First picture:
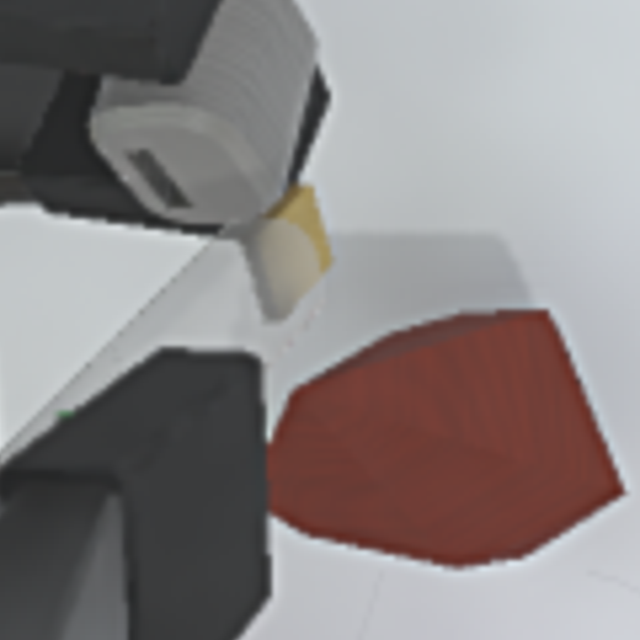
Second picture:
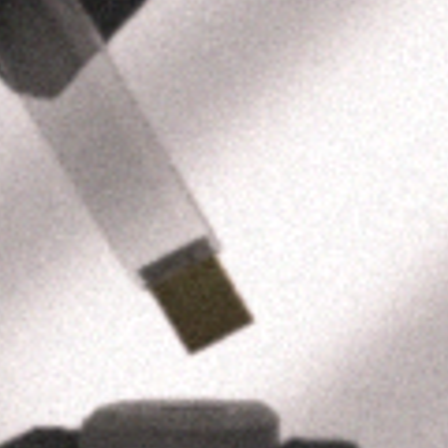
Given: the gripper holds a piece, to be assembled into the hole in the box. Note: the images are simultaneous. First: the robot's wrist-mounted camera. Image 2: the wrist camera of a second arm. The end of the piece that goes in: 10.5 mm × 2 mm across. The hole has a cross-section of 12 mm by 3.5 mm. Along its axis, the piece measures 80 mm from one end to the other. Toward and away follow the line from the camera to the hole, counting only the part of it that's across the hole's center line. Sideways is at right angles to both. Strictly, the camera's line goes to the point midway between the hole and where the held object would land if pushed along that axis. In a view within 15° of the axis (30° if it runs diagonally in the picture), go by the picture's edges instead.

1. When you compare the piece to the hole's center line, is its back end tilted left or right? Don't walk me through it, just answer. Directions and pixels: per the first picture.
left
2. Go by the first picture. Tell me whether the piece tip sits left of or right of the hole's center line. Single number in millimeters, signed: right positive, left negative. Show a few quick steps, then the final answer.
Leading end at (315, 222), hole at (158, 180)
Gap along the axis ≈ 7.2 mm
Pushed straight in, it lands at (327, 171)
Its miss has a component of 160.3 px right
Scale that way ≈ 8.85 px/mm
Offset = 160.3 / 8.85 = 18.1 mm
Answer: 18.1
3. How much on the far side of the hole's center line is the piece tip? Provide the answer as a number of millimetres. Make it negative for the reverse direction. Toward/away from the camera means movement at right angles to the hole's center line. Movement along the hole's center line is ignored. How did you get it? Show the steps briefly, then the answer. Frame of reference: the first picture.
The first picture: leading end at (315, 222), hole at (158, 180)
The second picture: leading end at (223, 340), hole at (177, 408)
Let g be the gap along the axis, d the offset away from the first picture's camera, and s the offset to the right in the first picture
s ≈ 18.1 mm
In the first picture it looks -0.3 mm out along the axis: 0.85 g + 0.52 d - 0.02 s = -0.3
In the second picture it looks 9.6 mm out along the axis: 0.99 g - 0.09 d + 0.08 s = 9.6
Solving: g = 7.2 mm, d = -11.6 mm
Answer: -11.6
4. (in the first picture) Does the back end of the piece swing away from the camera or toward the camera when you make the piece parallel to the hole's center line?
away
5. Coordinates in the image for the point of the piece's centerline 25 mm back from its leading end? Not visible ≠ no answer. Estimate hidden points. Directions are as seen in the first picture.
(214, 332)
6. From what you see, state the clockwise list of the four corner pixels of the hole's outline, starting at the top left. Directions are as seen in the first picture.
(121, 151), (149, 150), (194, 208), (168, 209)
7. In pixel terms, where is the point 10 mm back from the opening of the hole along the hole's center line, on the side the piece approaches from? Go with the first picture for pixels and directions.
(138, 250)
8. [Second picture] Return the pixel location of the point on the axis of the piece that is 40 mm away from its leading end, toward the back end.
(71, 84)
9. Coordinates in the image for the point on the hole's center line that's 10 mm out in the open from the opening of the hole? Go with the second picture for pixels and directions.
(175, 329)
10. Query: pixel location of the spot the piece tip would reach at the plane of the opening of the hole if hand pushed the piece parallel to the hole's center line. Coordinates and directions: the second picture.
(224, 390)
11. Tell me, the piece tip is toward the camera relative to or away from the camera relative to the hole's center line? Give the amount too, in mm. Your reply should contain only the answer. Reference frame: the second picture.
away, 20.5 mm
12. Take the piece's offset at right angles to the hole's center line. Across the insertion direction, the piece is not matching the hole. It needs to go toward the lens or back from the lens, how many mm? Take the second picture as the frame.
Toward the lens, 20.5 mm.
